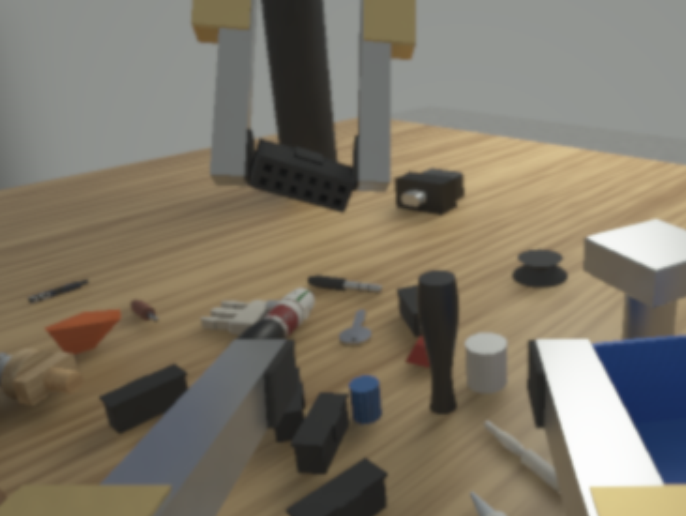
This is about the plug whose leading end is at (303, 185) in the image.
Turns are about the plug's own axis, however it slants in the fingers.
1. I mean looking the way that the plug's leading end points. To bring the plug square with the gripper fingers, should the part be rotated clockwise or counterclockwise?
Clockwise
